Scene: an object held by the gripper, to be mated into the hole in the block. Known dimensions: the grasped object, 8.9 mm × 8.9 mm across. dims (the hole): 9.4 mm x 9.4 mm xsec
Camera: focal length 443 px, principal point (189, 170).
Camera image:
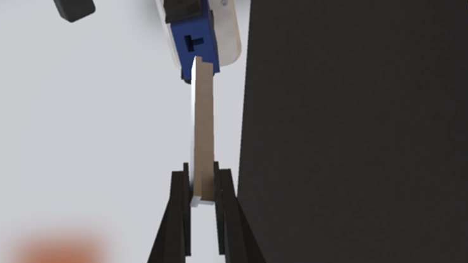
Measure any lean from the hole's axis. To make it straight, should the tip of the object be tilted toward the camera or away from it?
The tip should be tilted 16.9° away from the camera.
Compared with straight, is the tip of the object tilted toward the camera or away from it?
The tip is tilted 16.9° toward the camera.
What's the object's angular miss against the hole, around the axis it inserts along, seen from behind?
23.3 degrees clockwise
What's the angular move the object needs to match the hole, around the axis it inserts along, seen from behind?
23.3 degrees counterclockwise
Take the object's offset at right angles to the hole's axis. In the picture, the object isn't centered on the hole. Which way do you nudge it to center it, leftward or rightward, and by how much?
Leftward, 3.7 mm
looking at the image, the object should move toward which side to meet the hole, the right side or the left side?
the left side
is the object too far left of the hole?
no
